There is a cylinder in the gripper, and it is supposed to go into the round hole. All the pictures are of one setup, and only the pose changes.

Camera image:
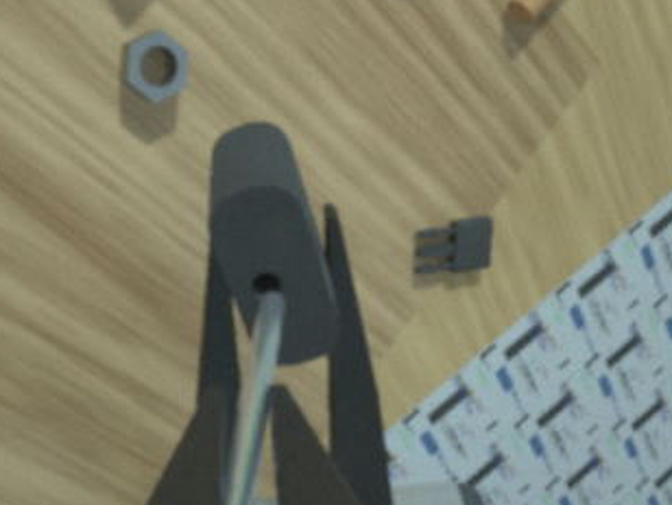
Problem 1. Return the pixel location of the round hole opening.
(266,286)

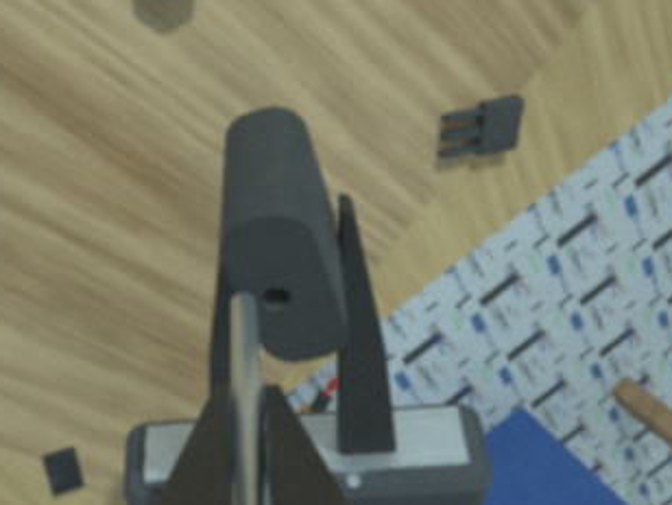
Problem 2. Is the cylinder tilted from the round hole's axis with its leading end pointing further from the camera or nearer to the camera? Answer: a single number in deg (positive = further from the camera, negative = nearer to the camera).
14
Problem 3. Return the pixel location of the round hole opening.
(276,298)

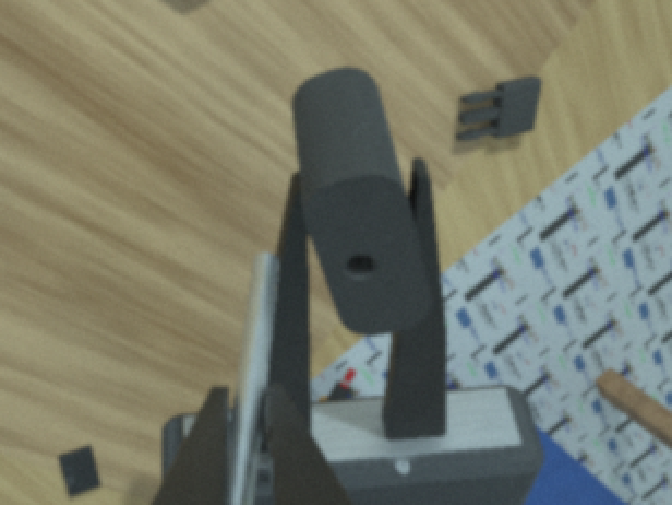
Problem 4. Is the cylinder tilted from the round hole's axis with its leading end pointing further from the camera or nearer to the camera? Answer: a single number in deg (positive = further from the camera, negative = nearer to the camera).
-6
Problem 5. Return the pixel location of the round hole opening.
(360,267)

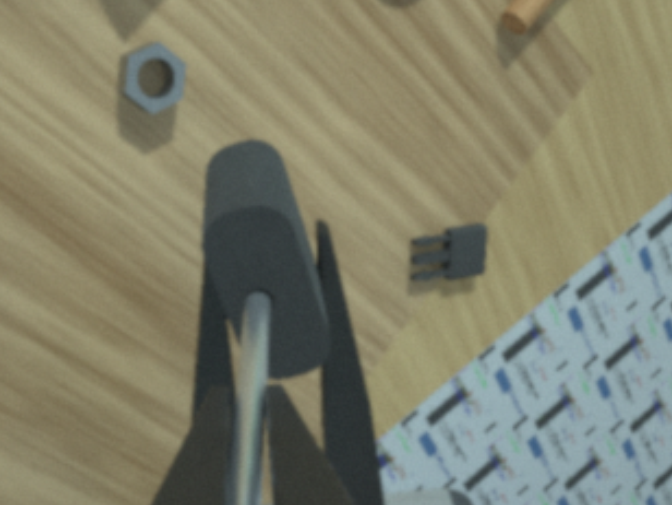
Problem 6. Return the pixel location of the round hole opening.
(259,302)
